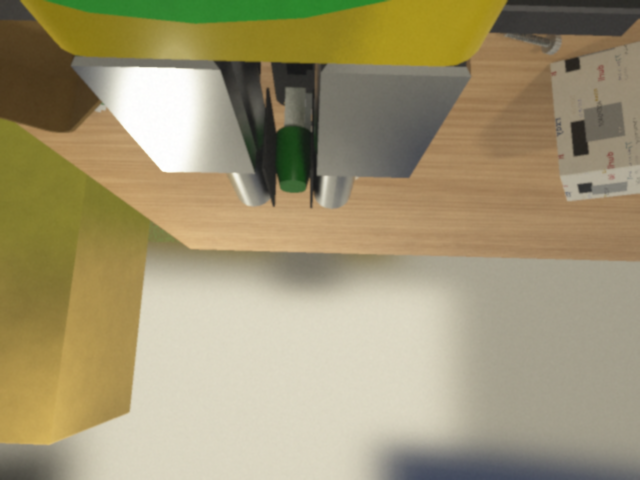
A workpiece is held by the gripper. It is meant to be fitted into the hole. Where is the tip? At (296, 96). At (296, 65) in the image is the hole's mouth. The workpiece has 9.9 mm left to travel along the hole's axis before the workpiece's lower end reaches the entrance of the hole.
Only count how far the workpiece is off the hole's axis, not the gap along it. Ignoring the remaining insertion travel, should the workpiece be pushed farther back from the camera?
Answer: No.

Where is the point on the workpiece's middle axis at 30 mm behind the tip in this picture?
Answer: (293, 178)

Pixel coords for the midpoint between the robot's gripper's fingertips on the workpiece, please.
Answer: (294, 174)

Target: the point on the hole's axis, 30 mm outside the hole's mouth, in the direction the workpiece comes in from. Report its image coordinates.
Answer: (293, 147)

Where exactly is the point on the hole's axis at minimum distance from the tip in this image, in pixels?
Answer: (295, 91)

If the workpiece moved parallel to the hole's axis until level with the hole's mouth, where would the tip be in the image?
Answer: (297, 70)
